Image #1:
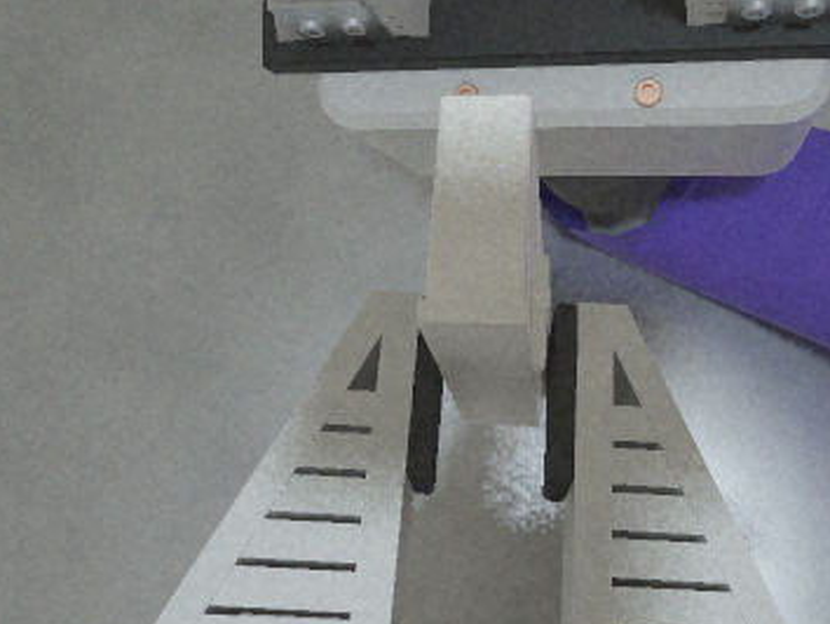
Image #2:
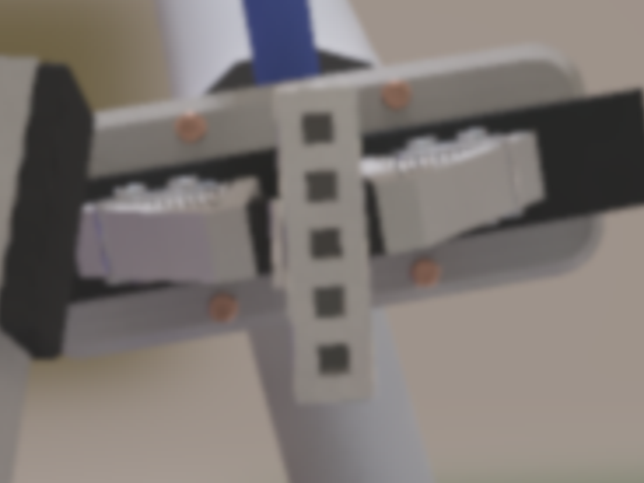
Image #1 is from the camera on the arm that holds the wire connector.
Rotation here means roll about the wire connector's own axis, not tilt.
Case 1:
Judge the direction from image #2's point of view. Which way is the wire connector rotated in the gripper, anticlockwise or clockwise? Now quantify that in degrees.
clockwise, 6 degrees

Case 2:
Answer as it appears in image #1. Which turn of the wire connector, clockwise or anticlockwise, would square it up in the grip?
clockwise

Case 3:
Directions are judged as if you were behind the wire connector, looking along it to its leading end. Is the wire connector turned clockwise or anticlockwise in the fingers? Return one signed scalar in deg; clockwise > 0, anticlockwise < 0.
-6
